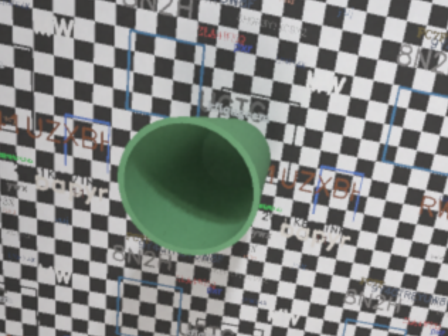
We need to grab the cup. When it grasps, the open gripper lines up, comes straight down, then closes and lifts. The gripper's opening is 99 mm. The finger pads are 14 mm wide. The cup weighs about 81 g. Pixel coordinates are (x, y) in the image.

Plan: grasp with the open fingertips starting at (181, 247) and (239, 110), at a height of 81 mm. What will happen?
It's held firmly, and lifts cleanly.
